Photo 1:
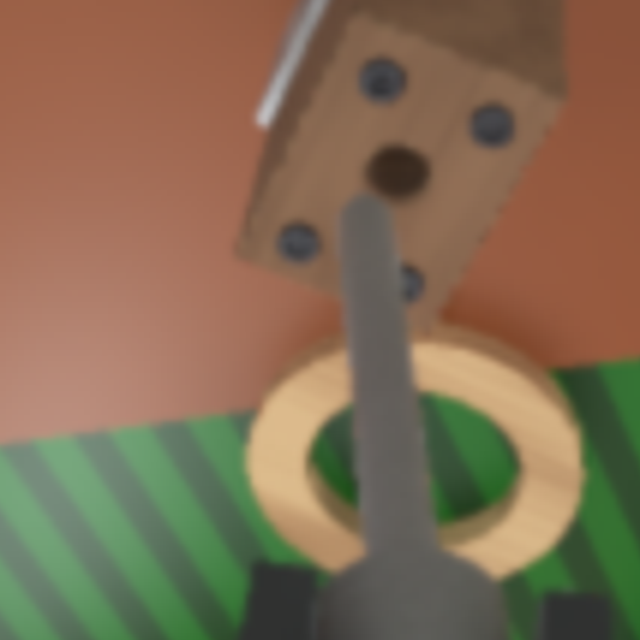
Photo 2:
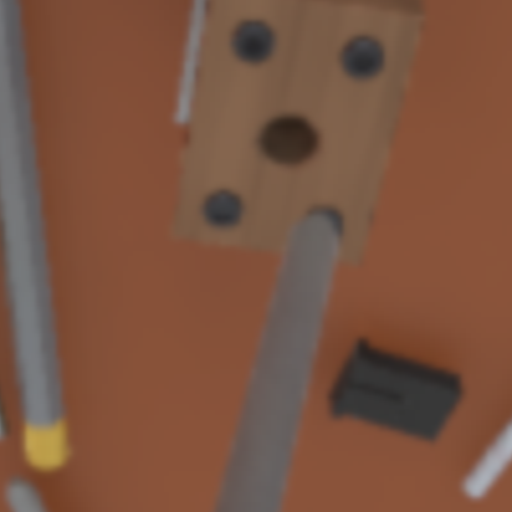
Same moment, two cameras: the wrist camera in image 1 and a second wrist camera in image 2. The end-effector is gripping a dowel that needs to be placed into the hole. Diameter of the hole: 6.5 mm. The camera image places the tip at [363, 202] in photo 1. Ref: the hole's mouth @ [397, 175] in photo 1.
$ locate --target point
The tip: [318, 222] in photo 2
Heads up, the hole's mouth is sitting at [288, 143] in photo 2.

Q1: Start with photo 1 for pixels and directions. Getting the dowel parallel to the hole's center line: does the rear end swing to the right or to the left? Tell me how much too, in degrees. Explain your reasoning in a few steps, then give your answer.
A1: Tip at [363, 202]
50 mm back along its center line: [406, 601]
If it were straight, that would be at [300, 595]
The difference has a component of 106.2 px to the right
At about 14.52 px/mm, that's 106.2 / 14.52 = 7.3 mm
Its rear end leans asin(7.3 / 50) = 8° that way, so its tip points to the left
Answer: Left, 8 degrees
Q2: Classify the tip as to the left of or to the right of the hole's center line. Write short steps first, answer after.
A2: Tip at [363, 202], hole at [397, 175]
Gap along the axis ≈ 11.4 mm
Pushed straight in, it lands at [373, 141]
Its miss has a component of 28.7 px to the left
Scale that way ≈ 9.89 px/mm
Offset = 28.7 / 9.89 = 2.9 mm
Answer: Left
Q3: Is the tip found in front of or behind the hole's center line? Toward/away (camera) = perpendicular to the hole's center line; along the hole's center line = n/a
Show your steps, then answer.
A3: Photo 1: tip at [363, 202], hole at [397, 175]
Photo 2: tip at [318, 222], hole at [288, 143]
Let g be the gap along the axis, d the offset away from photo 1's camera, and s the offset to the right in photo 1
s ≈ -2.9 mm
In photo 1 it looks 3.0 mm out along the axis: 0.54 g + 0.84 d + 0.01 s = 3.0
In photo 2 it looks 8.4 mm out along the axis: 0.5 g - 0.86 d + 0.11 s = 8.4
Solving: g = 11.2 mm, d = -3.6 mm
Answer: In front
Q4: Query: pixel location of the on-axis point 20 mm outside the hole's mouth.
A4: [382, 290]
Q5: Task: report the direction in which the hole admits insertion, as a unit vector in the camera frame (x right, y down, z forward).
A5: [0.09, -0.54, 0.84]
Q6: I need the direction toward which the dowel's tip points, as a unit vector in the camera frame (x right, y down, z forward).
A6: [-0.05, -0.55, 0.83]
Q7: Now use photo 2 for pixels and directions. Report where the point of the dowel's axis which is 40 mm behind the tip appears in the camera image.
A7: [252, 487]
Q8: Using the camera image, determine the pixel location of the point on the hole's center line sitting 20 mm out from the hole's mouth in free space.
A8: [286, 242]
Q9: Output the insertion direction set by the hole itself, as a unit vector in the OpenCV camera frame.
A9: [0.09, -0.57, 0.82]
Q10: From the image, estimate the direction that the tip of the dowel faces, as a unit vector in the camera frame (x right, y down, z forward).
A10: [0.23, -0.58, 0.78]
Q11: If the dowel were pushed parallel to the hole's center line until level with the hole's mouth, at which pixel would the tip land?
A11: [317, 168]
